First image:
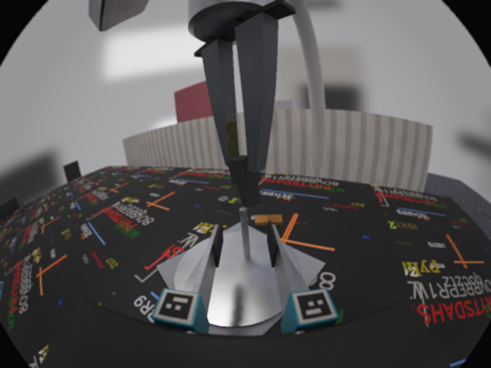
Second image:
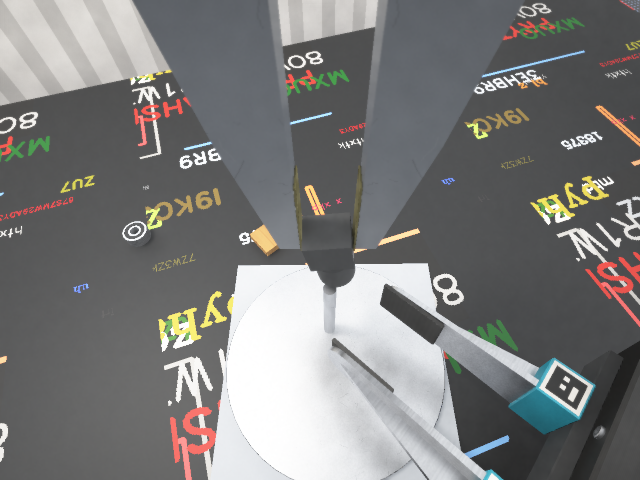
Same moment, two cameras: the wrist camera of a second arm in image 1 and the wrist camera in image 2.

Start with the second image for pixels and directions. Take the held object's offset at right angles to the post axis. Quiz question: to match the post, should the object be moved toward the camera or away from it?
Toward it
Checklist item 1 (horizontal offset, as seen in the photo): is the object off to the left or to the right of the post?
Right
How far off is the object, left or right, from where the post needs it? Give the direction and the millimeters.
2.9 mm right
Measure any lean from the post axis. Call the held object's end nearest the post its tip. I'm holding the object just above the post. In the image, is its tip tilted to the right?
Yes
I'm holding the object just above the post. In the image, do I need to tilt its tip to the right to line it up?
No
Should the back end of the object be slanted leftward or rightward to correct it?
It should be slanted rightward.
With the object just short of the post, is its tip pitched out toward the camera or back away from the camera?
Back away from the camera
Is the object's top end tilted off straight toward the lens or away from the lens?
Toward the lens, 6 degrees.
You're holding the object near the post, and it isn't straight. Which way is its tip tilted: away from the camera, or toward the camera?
away
